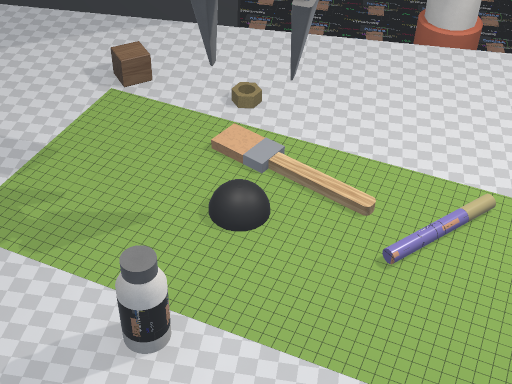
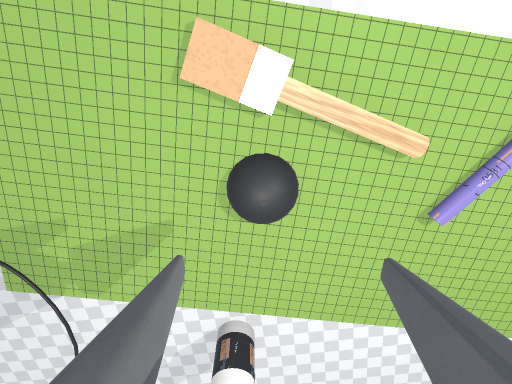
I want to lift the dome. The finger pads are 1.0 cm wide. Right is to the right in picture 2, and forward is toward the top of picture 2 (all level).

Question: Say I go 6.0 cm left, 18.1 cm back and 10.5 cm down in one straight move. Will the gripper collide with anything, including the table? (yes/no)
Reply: yes
